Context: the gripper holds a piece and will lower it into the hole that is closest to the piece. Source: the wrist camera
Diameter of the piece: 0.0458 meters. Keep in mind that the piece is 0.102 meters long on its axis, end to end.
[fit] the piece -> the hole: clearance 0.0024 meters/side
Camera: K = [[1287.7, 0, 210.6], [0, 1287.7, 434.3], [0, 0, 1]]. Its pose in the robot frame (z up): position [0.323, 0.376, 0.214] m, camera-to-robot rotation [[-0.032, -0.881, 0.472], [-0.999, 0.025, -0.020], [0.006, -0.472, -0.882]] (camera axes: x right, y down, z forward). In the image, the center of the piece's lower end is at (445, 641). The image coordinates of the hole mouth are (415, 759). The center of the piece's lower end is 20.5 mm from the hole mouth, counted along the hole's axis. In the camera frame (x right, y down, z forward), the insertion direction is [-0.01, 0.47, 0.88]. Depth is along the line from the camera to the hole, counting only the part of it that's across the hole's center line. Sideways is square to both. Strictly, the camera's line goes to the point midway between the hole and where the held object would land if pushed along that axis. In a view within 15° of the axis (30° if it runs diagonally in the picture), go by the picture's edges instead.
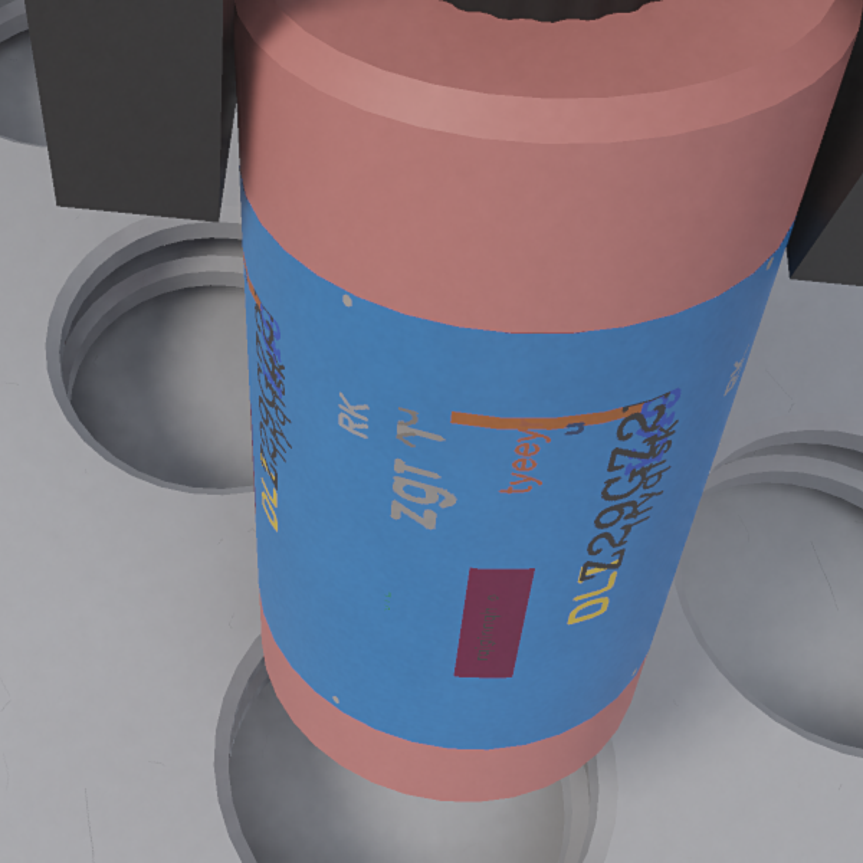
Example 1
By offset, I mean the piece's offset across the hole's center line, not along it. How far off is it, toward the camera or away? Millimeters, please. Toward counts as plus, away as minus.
-9.0 mm
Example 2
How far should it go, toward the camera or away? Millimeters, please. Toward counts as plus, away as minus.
+9.0 mm
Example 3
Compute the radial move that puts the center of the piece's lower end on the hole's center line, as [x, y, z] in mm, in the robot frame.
[-9.6, 1.8, 0.0]
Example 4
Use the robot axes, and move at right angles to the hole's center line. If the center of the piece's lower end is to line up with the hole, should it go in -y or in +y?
+y
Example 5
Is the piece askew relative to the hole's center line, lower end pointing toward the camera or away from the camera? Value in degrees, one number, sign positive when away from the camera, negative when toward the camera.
-11
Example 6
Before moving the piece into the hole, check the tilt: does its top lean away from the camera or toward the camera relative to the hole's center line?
away
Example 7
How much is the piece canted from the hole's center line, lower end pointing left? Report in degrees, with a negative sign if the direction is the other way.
-11
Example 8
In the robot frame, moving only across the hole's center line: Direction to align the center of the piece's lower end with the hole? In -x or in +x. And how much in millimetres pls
-x, 9.6 mm
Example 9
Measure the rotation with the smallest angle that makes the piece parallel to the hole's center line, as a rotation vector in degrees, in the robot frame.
[3, -15, 0]
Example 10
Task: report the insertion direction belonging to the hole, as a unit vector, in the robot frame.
[0.00, 0.00, -1.00]
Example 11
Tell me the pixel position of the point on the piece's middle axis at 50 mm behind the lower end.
(484, 346)
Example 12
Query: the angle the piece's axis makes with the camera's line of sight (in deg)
35 degrees
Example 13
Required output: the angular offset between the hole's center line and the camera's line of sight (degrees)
17 degrees
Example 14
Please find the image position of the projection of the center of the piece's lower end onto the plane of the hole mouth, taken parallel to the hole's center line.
(420, 689)
